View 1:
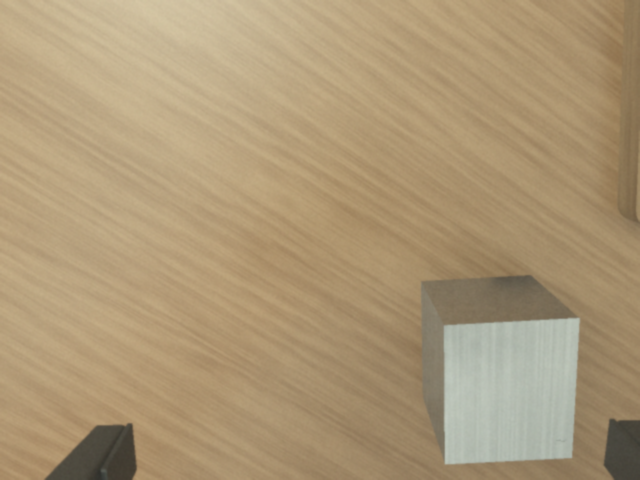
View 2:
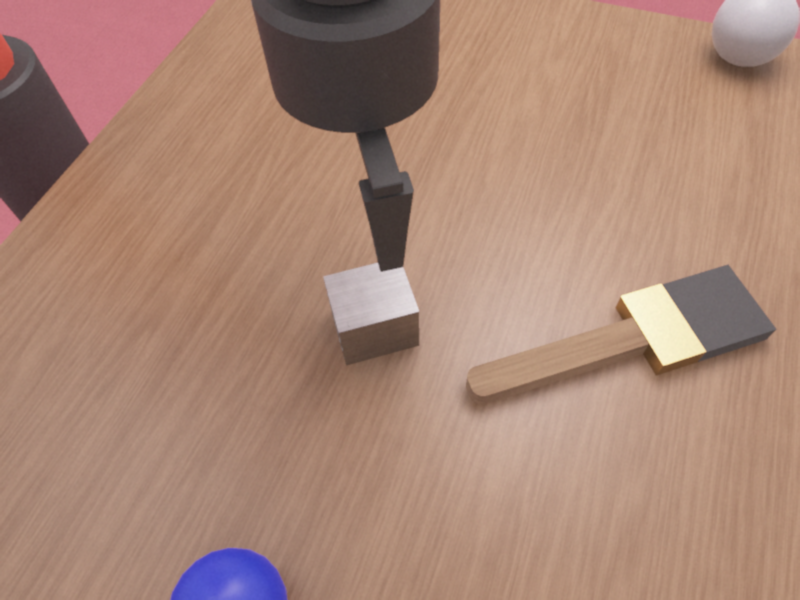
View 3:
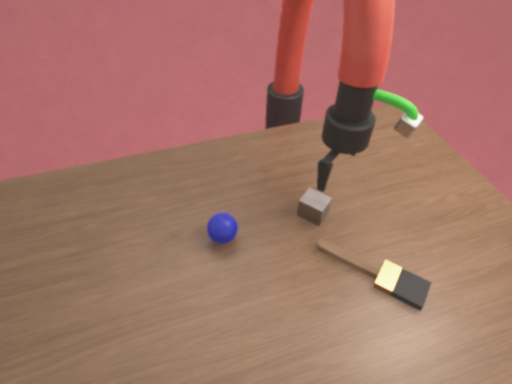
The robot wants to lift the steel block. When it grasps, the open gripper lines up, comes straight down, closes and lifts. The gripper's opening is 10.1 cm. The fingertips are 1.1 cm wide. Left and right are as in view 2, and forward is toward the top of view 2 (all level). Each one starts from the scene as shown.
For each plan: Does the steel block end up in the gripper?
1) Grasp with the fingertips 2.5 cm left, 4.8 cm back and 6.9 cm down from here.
Yes
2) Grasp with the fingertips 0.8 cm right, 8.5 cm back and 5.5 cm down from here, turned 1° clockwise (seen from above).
No
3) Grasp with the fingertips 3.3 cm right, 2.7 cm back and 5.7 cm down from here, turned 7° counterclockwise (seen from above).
No
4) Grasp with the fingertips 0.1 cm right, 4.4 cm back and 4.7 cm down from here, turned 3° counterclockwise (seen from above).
Yes
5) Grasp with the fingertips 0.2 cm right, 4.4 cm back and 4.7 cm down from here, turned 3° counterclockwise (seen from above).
Yes
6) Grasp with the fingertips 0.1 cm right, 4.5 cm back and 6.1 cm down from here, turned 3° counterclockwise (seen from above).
Yes
